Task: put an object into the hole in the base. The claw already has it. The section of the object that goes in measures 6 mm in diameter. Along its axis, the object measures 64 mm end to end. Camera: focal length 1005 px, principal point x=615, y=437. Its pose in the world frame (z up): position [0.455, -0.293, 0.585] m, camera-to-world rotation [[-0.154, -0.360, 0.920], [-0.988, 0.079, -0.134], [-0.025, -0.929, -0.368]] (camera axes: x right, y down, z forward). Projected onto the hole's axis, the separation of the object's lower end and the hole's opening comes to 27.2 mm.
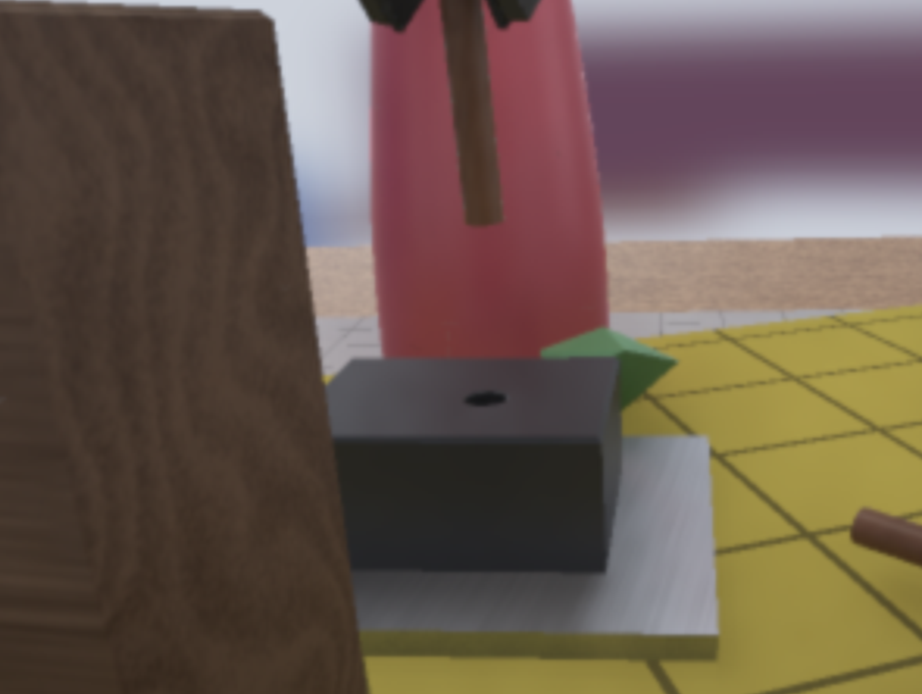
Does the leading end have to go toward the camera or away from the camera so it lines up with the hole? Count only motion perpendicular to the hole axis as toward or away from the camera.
toward
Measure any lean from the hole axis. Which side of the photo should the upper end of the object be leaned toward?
The right.
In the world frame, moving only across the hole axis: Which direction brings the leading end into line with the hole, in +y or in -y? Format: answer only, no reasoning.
+y
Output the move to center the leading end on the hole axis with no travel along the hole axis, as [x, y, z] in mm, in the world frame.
[-3.1, 1.9, 0.0]
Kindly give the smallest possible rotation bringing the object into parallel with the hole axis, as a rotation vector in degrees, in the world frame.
[2, 4, 0]
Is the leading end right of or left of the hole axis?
right
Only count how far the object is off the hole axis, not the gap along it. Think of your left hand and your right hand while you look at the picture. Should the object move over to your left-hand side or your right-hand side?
It should move over to the left-hand side.
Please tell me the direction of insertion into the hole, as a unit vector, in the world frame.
[0.00, 0.00, -1.00]
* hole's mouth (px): x=485, y=398
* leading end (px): x=484, y=221
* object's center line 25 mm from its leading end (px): x=465, y=45
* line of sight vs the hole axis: 71°
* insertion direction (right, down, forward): [0.02, 0.93, 0.37]
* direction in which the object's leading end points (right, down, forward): [0.05, 0.90, 0.44]
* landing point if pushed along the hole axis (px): x=496, y=391
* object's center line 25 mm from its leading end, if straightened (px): x=471, y=44
